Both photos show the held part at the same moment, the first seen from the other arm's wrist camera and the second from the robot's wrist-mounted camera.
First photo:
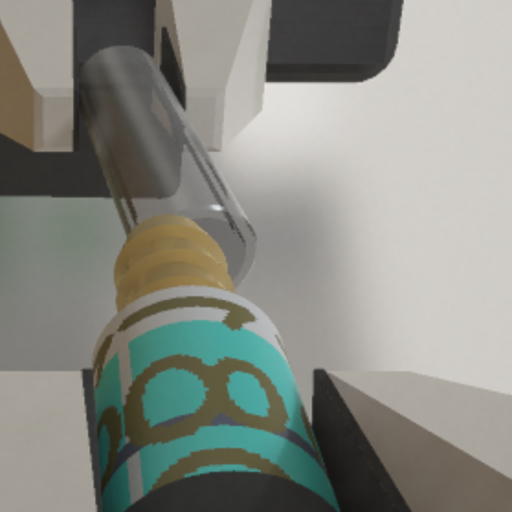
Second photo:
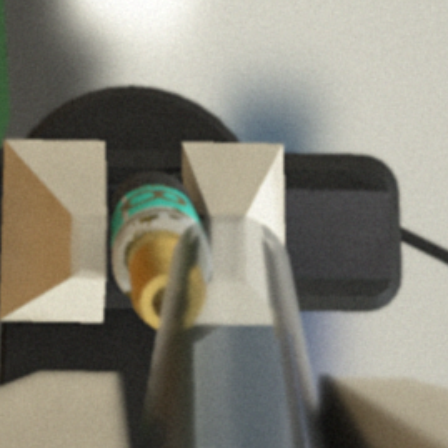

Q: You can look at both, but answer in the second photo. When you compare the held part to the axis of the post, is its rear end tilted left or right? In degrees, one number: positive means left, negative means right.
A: 9
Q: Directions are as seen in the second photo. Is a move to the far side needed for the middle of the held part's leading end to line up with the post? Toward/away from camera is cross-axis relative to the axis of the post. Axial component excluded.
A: yes
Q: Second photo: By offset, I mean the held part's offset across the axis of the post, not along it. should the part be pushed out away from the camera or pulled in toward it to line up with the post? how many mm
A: pushed out away from the camera, 6.8 mm
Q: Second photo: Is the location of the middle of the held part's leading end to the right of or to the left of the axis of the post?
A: right
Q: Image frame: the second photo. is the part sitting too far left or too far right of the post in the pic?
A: too far right
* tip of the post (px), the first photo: x=166, y=251
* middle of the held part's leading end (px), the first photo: x=199, y=258
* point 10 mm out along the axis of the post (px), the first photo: x=155, y=194
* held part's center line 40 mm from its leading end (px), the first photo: x=121, y=91
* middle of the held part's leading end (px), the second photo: x=229, y=269
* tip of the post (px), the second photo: x=171, y=303
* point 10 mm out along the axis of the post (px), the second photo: x=178, y=337
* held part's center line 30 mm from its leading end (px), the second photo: x=230, y=428
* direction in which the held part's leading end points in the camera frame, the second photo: [0.16, -0.15, 0.97]
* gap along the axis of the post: 12.3 mm
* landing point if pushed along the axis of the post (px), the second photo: x=214, y=234
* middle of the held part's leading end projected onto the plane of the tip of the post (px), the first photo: x=217, y=333
